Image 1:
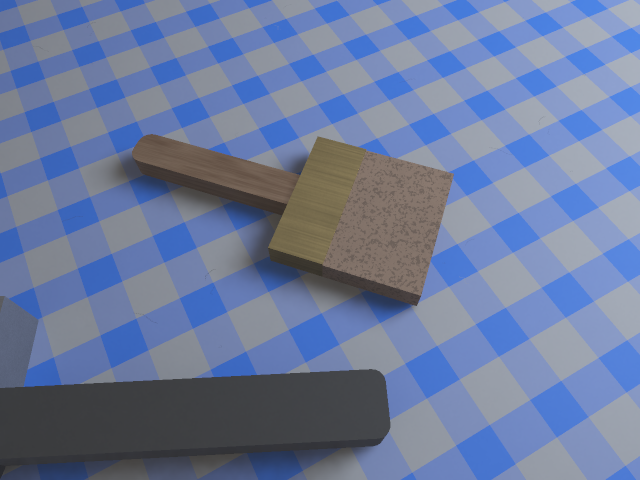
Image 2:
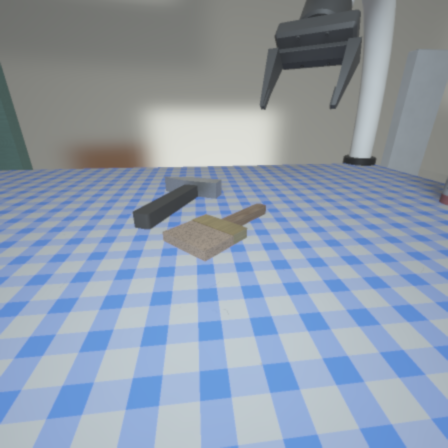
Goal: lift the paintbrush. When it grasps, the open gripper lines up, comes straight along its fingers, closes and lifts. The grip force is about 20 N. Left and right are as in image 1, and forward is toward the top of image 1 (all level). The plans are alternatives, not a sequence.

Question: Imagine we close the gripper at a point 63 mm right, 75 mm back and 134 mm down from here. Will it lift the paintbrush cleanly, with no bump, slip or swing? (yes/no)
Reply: yes

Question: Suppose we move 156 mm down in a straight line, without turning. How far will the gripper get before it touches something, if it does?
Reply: About 130 mm

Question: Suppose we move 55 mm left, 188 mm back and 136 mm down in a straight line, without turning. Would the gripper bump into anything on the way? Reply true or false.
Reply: true

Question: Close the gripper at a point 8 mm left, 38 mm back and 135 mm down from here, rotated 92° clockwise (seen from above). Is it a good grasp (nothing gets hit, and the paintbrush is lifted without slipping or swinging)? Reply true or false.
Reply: false

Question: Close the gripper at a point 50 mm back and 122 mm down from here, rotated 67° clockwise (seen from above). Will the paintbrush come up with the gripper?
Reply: No
